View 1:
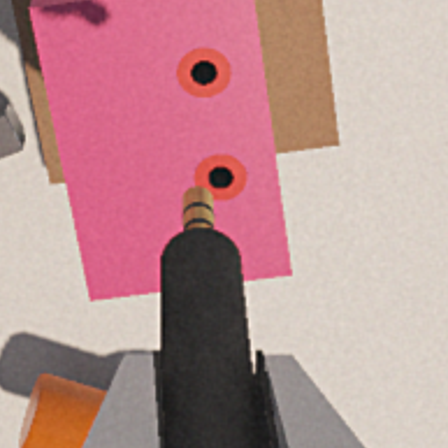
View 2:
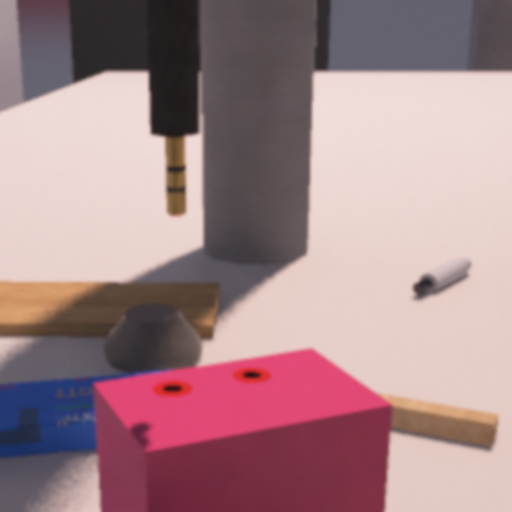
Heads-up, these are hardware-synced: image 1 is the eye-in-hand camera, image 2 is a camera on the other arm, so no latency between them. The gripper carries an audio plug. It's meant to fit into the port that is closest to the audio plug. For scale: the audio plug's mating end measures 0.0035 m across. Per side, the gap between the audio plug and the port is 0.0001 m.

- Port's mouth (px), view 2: x=172, y=388
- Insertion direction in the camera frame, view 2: [0.02, 0.93, 0.36]
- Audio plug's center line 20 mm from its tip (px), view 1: x=202, y=294
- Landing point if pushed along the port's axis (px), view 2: x=179, y=392
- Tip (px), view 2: x=176, y=215
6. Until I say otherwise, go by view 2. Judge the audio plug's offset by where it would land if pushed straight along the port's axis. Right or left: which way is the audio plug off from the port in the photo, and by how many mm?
Right, 1 mm
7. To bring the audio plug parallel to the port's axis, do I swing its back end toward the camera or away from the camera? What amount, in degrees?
0 degrees
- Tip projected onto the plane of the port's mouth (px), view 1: x=190, y=79
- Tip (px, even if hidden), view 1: x=197, y=197
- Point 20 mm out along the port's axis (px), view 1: x=209, y=137
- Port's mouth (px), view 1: x=204, y=72
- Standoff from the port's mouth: 33 mm
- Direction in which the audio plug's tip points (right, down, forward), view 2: [0.02, 0.93, 0.36]
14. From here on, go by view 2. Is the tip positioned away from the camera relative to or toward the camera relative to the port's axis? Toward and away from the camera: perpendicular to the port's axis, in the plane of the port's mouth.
Toward
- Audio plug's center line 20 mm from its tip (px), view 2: x=174, y=96
